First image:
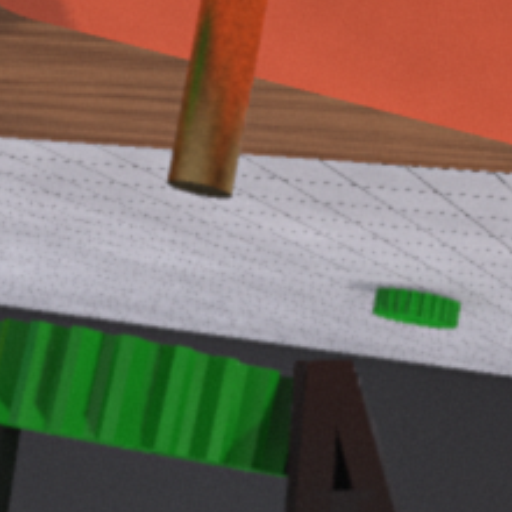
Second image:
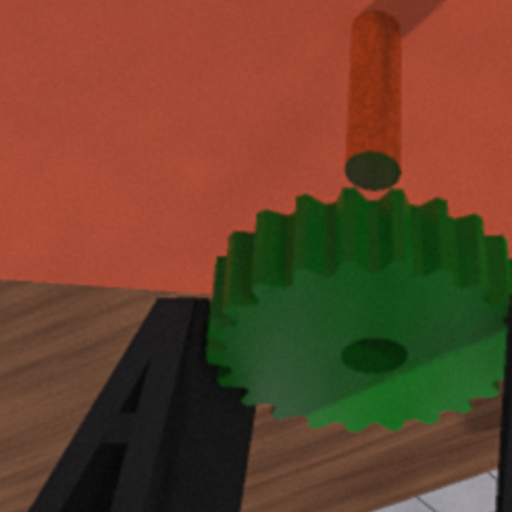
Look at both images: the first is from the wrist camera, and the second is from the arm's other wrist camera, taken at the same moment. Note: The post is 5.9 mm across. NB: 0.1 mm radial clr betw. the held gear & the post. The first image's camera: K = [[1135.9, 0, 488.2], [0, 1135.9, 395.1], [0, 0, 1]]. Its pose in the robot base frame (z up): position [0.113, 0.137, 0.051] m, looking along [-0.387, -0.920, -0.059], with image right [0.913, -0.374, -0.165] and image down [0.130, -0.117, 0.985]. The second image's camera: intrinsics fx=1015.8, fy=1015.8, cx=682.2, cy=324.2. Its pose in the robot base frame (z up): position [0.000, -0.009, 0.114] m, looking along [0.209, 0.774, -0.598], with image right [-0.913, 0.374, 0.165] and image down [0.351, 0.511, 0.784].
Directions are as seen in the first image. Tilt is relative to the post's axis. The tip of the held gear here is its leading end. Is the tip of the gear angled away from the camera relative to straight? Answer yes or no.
yes
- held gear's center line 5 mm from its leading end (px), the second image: (374, 328)

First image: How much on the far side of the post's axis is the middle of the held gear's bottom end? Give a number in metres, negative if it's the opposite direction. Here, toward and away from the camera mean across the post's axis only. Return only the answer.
-0.0005

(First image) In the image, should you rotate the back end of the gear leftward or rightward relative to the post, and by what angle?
Rightward, 2°

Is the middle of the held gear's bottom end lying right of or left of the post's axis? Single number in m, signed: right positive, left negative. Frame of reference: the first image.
-0.0003
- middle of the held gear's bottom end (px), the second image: (373, 286)
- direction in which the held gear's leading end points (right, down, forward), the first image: [0.18, -0.98, 0.12]
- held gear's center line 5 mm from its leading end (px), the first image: (152, 414)
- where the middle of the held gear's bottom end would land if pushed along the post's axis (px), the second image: (376, 174)
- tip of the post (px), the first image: (199, 189)
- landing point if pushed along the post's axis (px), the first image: (195, 187)
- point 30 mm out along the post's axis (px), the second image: (367, 404)

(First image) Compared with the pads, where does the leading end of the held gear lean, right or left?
right
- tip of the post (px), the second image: (373, 171)
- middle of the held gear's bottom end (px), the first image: (164, 359)

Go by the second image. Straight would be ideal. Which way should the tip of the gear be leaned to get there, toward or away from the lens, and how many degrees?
Away from the lens, 3°

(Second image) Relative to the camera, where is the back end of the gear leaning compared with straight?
Away from the camera

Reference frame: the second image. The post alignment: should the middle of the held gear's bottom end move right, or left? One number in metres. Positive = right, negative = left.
-0.0003
